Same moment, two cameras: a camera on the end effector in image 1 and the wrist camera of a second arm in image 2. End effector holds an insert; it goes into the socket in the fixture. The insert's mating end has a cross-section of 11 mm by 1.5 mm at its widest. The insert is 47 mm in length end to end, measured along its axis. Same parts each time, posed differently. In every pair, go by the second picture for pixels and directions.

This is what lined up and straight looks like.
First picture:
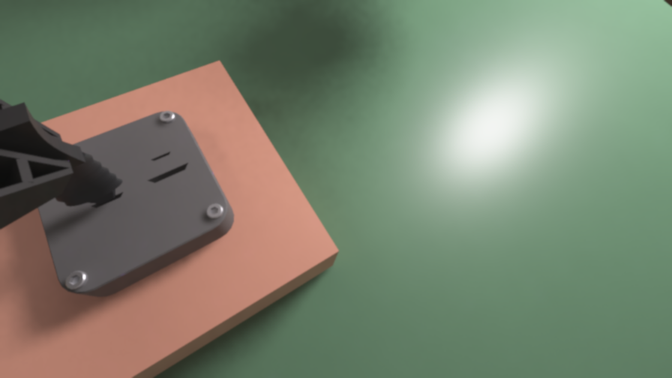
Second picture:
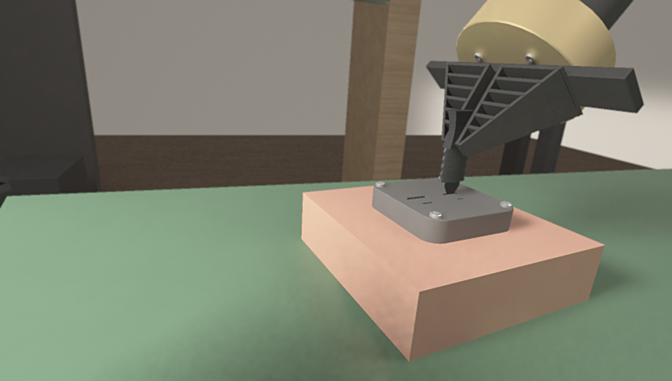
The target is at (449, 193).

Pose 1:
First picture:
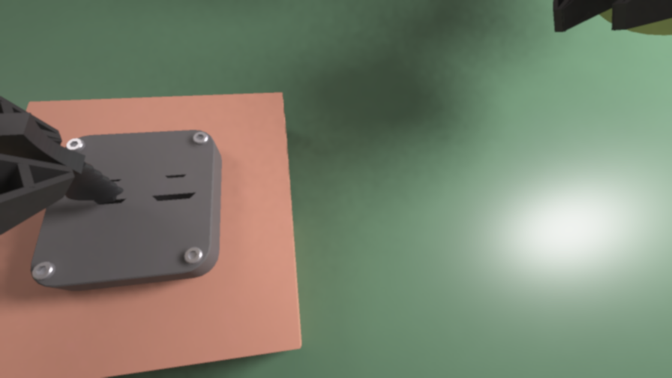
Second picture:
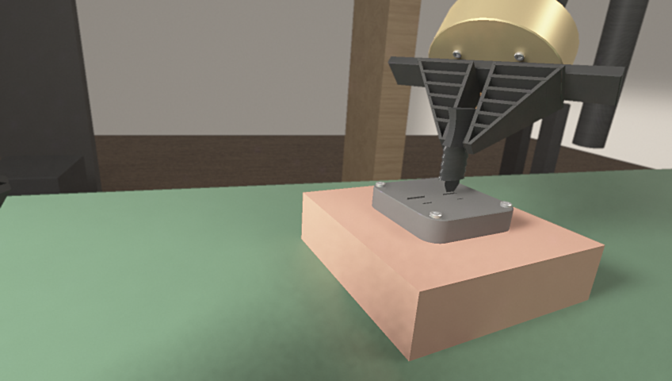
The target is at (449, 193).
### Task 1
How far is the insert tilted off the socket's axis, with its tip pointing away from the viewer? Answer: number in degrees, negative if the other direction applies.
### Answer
0

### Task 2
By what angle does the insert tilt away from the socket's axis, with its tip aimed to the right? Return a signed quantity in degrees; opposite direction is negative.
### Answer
0

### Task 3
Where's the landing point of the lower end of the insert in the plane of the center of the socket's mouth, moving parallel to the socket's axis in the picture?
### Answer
(449, 193)

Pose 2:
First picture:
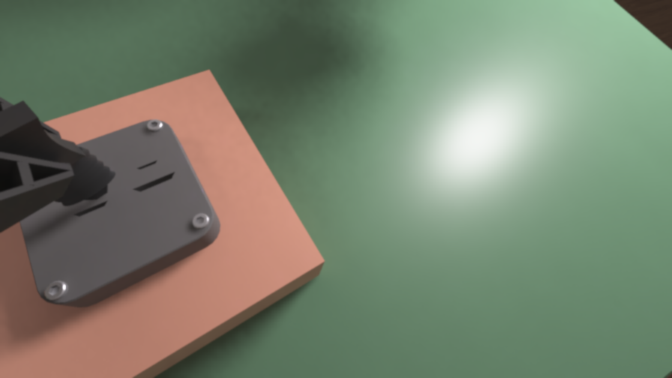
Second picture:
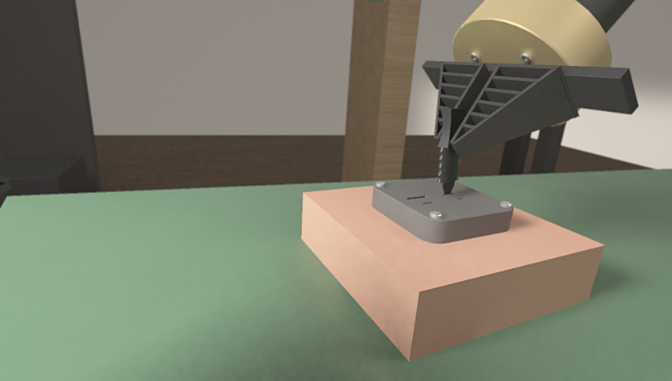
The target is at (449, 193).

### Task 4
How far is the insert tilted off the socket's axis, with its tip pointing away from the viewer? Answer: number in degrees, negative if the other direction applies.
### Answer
-3

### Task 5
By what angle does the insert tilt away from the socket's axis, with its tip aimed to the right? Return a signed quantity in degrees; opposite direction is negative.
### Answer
4

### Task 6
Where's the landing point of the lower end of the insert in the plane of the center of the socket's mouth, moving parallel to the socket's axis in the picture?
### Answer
(446, 196)

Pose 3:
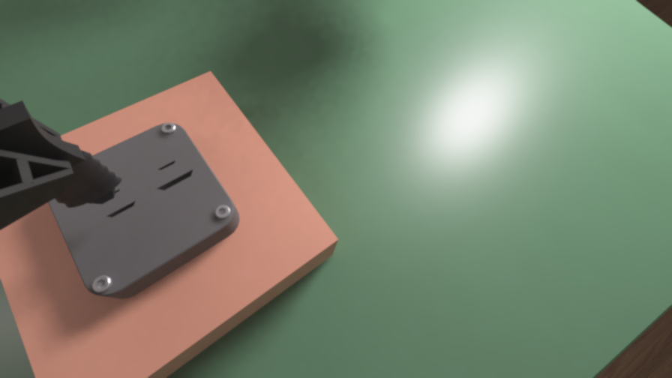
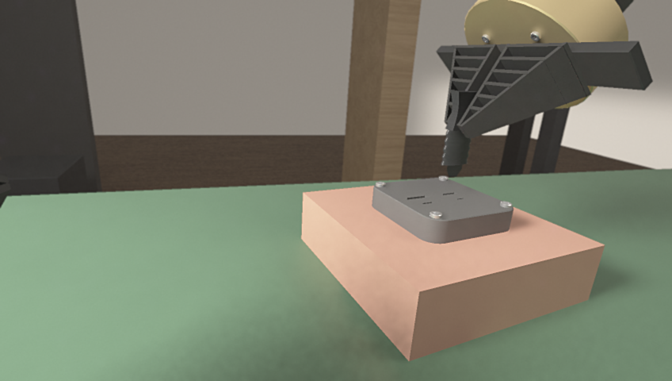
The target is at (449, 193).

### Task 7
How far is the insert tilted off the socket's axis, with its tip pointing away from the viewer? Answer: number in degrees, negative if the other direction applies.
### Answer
0

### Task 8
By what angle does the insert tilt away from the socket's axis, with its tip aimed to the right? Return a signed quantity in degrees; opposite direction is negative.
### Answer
0

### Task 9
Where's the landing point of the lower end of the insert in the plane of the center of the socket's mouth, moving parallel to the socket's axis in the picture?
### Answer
(449, 193)
